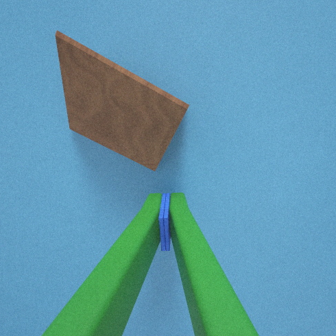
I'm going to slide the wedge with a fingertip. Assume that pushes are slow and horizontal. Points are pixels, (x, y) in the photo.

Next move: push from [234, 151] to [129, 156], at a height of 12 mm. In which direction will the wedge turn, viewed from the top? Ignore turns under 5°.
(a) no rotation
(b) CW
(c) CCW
b
